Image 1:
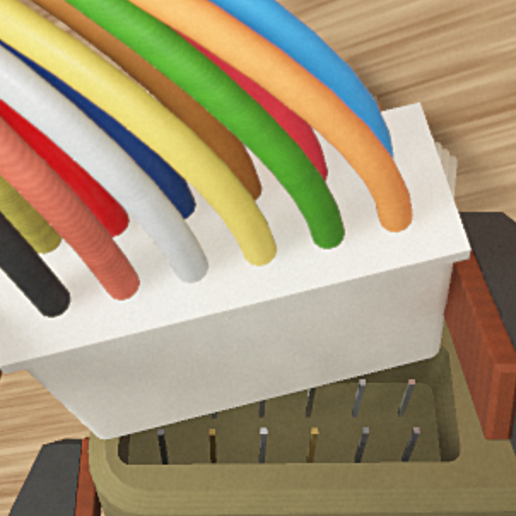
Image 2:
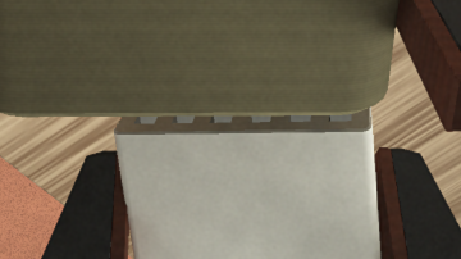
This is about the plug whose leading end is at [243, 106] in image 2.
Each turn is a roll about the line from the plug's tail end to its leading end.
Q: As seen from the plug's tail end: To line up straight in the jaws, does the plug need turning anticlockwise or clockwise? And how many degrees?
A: clockwise, 12°
